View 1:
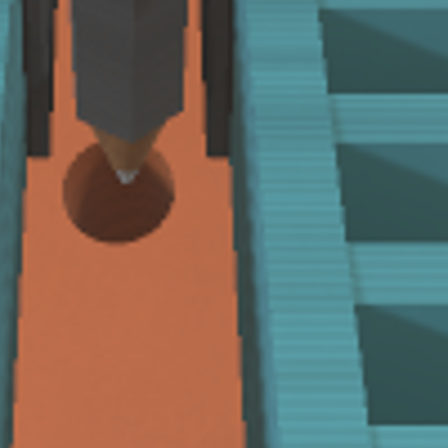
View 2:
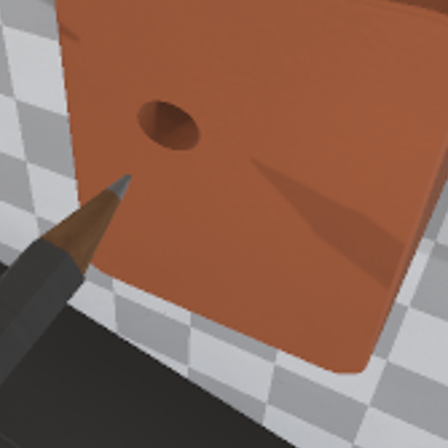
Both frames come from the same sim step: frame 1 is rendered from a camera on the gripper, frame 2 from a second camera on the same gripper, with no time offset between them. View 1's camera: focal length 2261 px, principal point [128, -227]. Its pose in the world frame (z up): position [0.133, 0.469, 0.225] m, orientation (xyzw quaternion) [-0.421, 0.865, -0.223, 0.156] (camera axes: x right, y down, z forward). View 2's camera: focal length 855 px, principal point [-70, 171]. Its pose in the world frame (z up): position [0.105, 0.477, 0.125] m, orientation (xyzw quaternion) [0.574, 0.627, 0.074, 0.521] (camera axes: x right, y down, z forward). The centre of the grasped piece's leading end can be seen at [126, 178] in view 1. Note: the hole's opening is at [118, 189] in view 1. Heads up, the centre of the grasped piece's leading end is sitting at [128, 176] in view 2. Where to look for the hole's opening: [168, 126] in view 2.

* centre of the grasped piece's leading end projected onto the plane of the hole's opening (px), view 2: [176, 105]
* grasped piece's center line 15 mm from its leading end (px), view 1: [127, 93]
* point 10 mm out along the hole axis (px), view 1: [107, 144]
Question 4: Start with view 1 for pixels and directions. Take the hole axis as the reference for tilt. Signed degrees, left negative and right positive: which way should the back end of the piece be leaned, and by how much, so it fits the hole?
-5°
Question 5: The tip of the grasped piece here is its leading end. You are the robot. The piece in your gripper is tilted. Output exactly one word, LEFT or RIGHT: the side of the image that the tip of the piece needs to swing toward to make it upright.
RIGHT
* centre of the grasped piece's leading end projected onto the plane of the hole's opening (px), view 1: [140, 240]
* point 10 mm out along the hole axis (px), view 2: [134, 175]
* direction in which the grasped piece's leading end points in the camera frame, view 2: [0.64, -0.65, 0.41]
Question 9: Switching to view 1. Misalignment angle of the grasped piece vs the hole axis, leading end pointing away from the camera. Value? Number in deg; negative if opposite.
-1
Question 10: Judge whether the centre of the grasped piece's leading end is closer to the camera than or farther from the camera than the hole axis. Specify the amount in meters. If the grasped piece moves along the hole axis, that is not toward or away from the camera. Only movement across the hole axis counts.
0.0047 m closer
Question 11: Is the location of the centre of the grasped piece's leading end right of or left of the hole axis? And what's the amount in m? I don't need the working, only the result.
0.0008 m right
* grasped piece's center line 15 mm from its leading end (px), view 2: [60, 257]
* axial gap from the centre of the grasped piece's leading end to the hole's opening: 0.0138 m
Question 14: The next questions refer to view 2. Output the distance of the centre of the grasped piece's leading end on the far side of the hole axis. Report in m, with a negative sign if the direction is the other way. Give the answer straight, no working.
-0.0047
